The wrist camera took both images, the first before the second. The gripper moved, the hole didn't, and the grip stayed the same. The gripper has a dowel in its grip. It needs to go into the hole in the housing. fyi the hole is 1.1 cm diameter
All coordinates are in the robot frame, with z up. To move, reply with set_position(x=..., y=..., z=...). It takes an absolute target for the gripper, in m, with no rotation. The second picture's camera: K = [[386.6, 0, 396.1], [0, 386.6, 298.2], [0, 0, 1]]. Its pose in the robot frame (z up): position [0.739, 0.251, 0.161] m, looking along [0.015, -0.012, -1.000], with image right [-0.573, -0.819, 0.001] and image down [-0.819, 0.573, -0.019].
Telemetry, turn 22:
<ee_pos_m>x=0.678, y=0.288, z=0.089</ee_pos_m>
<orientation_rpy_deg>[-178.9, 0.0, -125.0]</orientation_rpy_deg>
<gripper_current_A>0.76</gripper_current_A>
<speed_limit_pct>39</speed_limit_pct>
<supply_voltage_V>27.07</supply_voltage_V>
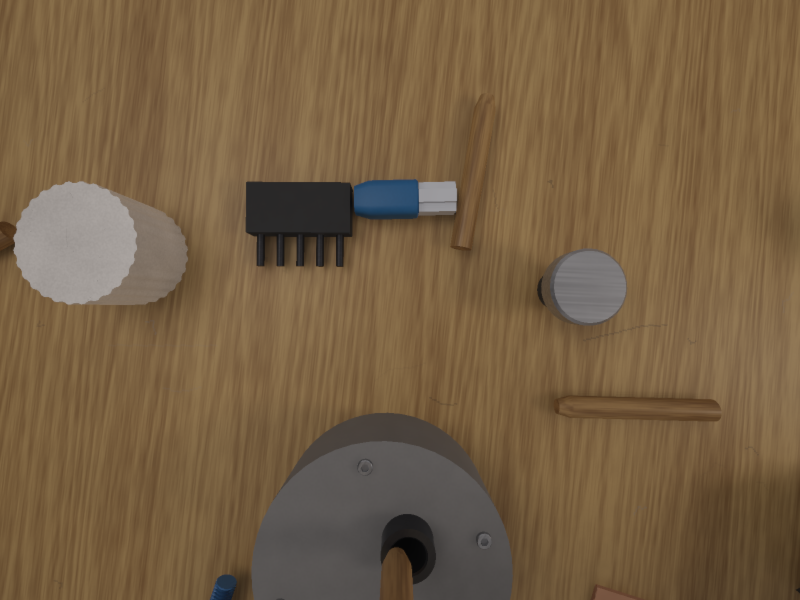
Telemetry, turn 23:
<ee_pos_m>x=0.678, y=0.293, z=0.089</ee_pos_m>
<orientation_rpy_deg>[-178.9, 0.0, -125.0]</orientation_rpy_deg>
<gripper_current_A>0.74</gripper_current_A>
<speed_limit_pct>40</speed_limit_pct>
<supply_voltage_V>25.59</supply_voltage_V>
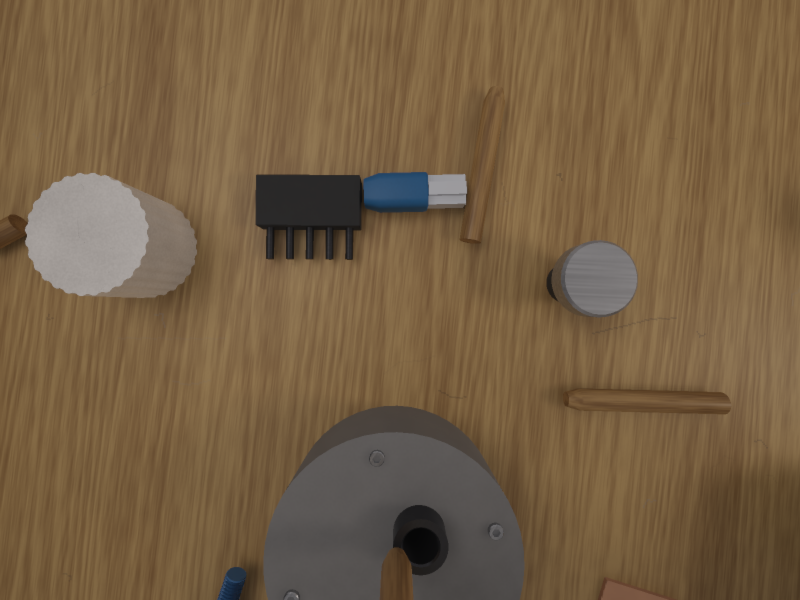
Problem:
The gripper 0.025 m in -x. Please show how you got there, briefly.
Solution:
Now at x=0.678, y=0.293, z=0.089
Move by x=-0.025, y=0.000, z=0.000
x: 0.678 - 0.025 = 0.653
y: 0.293 + 0.000 = 0.293
z: 0.089 + 0.000 = 0.089
=> set_position(x=0.653, y=0.293, z=0.089)
